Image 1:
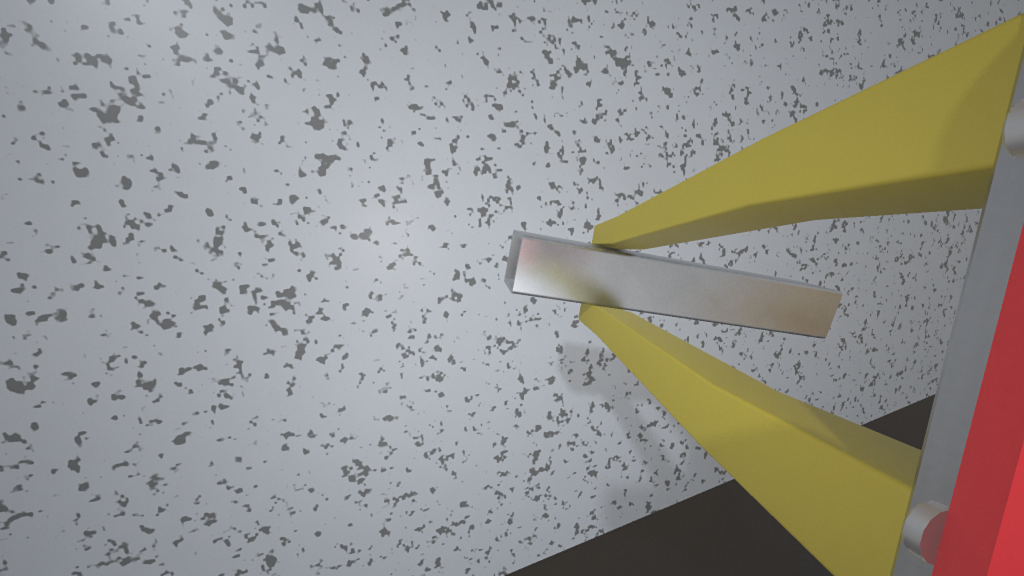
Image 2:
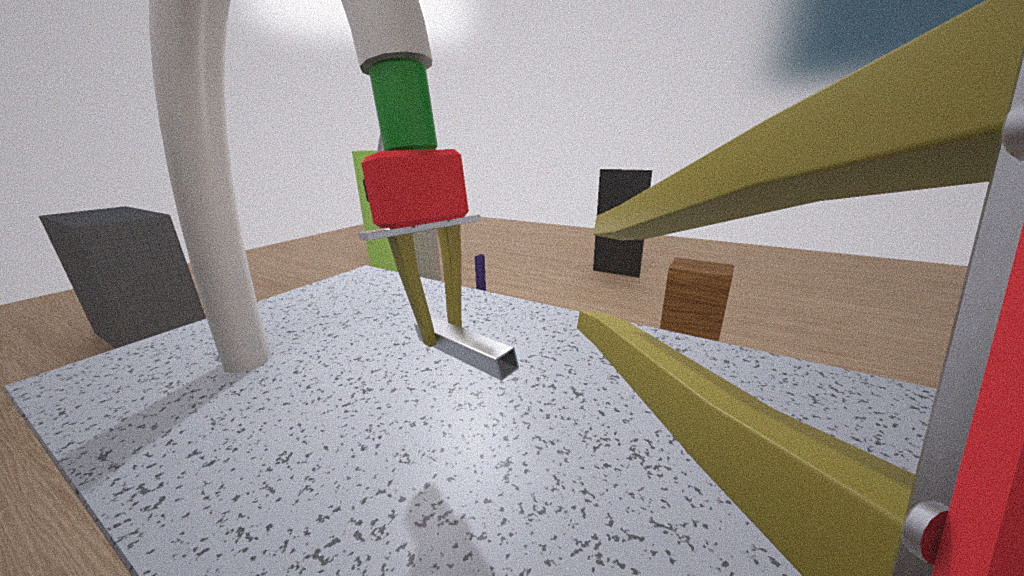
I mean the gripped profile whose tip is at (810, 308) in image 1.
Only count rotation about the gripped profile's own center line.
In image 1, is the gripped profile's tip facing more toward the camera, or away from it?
Away

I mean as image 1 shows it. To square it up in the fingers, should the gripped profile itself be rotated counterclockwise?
Yes
